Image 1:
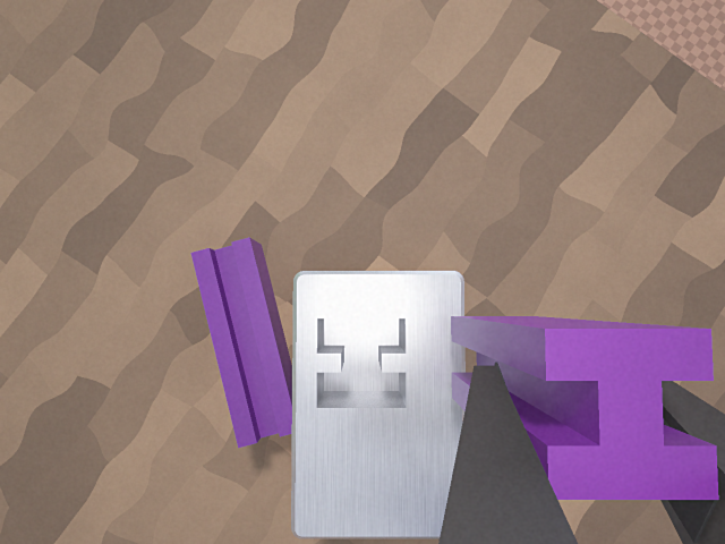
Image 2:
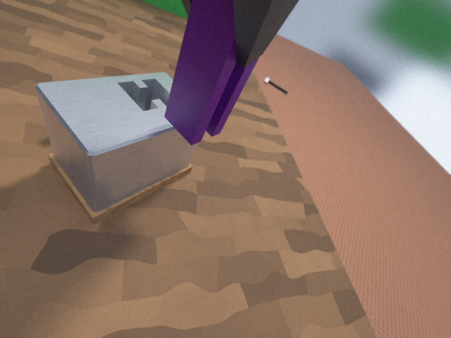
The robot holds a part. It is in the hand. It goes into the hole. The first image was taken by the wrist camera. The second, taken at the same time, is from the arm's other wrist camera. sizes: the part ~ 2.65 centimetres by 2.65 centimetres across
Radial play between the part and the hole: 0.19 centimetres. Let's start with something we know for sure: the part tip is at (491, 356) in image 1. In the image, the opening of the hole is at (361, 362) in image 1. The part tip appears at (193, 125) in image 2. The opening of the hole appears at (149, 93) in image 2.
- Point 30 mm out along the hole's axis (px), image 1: (361, 375)
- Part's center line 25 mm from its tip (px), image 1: (514, 365)
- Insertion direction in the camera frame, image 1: [0.00, 0.06, 1.00]
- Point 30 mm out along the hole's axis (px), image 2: (156, 51)
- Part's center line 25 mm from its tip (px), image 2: (205, 93)
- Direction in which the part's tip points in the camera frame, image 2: [-0.39, 0.60, 0.70]
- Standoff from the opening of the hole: 0.006 m
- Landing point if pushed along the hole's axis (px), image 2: (190, 132)
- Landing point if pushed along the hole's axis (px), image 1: (487, 354)

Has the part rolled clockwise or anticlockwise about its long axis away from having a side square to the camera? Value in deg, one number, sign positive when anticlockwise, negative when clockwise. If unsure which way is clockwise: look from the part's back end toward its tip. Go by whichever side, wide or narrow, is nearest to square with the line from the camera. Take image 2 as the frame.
-36

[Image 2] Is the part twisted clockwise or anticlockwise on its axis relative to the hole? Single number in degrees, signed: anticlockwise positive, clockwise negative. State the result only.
0

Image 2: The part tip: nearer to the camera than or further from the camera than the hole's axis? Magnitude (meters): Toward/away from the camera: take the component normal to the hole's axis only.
0.028 m nearer
